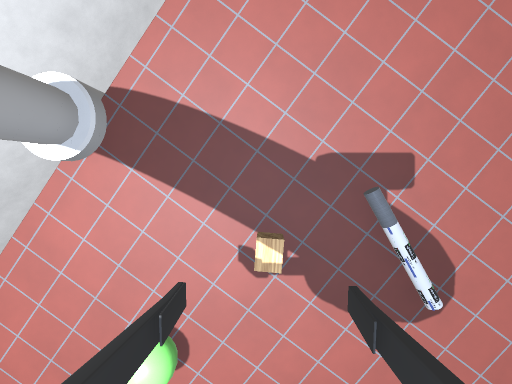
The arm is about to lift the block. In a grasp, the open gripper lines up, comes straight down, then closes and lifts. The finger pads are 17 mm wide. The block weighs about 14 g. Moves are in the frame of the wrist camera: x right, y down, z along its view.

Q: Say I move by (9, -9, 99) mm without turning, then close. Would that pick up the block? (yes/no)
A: yes

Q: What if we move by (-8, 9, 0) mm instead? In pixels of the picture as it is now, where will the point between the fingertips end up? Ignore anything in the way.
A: (254, 309)

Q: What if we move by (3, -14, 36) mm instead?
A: (267, 259)

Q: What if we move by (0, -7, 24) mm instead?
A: (264, 273)

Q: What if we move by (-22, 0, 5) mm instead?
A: (232, 292)

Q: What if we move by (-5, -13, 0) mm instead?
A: (257, 276)

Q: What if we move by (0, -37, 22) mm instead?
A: (264, 233)

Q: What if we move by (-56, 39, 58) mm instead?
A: (200, 311)
